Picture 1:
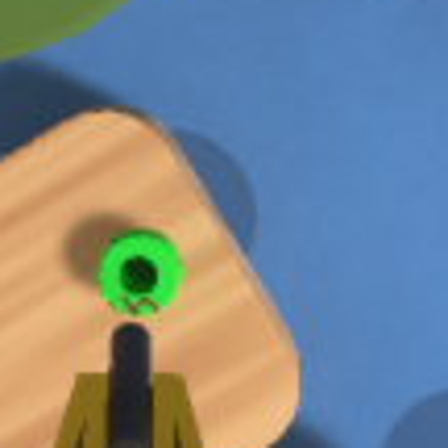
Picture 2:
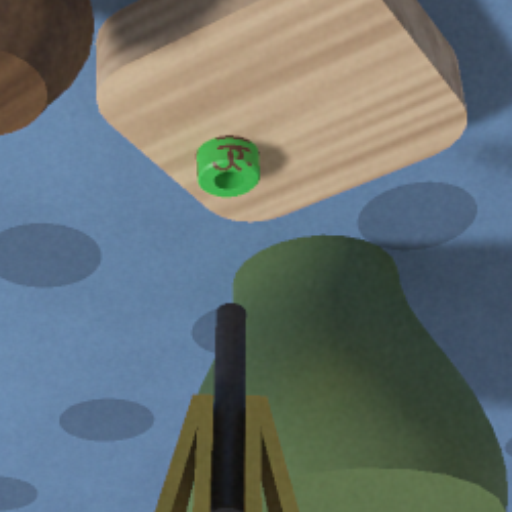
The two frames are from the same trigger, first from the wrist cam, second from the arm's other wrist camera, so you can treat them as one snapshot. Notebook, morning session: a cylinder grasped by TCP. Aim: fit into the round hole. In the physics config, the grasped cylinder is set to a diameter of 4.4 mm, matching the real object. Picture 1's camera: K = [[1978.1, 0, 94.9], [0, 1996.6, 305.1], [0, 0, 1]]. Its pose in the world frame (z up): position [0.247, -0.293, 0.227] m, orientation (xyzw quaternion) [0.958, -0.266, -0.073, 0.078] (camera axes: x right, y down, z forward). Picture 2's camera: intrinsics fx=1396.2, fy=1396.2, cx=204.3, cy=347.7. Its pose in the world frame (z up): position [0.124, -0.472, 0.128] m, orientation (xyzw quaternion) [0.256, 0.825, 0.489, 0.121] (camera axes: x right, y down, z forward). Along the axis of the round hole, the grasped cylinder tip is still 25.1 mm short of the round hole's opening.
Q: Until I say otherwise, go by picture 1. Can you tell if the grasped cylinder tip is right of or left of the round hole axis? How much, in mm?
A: 1 mm right

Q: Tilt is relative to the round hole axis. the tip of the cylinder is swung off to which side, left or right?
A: left

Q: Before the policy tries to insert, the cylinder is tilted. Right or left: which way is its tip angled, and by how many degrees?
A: Left, 4 degrees

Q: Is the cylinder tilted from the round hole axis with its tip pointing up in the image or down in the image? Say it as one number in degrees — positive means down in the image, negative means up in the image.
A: -7

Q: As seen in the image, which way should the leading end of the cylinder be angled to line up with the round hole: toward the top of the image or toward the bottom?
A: bottom

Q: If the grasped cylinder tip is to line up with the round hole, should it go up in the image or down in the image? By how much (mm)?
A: 2 mm up

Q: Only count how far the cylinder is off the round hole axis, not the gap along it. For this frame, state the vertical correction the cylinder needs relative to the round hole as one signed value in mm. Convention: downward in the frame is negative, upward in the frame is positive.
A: +2 mm
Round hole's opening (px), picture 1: (138, 276)
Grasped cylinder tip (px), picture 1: (131, 341)
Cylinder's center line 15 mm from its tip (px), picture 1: (130, 390)
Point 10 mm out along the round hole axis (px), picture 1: (131, 291)
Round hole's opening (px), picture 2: (229, 180)
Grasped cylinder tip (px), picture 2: (231, 311)
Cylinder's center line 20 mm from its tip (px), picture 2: (228, 427)
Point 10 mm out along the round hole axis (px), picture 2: (232, 233)
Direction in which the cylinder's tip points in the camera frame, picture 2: [0.03, -0.81, 0.59]
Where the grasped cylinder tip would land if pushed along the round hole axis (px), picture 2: (221, 171)
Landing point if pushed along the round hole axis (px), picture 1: (148, 296)

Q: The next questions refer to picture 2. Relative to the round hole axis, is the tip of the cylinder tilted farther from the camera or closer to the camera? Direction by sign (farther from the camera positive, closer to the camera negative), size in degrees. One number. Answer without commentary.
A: +7

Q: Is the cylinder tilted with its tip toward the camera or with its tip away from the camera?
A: It's tilted 7° with its tip away from the camera.
